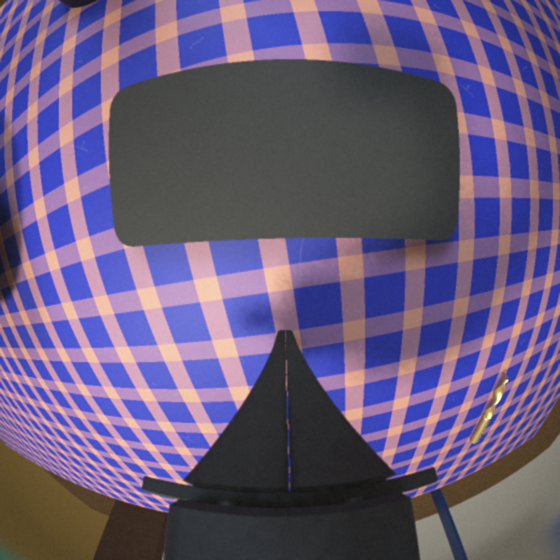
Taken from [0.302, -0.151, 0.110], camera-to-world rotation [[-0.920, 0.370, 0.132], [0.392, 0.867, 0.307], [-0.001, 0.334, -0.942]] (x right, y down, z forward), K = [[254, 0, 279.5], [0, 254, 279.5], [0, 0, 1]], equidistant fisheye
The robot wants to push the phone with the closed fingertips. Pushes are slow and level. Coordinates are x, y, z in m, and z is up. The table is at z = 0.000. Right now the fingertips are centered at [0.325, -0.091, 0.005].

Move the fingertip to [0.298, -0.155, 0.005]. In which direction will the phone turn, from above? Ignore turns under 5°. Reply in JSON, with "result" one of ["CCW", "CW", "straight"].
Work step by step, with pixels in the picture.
The push goes from [285, 333] to [286, 179].
In the picture, it goes mostly up.
The center of mass is at [286, 144].
The push's line passes through the center of mass.
Pushing up, through the center of mass, slides it with almost no turn.
Answer: {"result": "straight"}

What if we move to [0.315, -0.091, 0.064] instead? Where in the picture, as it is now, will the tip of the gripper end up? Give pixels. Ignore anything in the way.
[320, 425]

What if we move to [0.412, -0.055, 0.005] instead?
[184, 415]

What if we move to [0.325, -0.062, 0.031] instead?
[310, 409]
